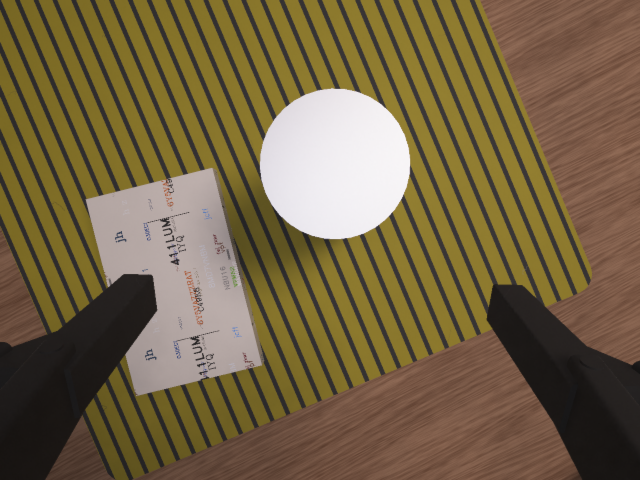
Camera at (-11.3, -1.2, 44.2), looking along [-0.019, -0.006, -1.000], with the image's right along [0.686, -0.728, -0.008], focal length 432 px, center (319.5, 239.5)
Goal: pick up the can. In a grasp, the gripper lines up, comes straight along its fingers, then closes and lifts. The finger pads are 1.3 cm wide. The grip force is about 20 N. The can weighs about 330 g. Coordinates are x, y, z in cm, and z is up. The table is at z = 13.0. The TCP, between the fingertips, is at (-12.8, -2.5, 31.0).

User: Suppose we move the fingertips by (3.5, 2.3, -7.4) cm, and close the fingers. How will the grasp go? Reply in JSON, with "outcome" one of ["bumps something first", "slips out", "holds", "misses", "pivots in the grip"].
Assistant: {"outcome": "holds"}

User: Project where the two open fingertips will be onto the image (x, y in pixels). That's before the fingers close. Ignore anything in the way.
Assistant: (230, 185) and (446, 190)

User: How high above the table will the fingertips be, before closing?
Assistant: 10.6 cm
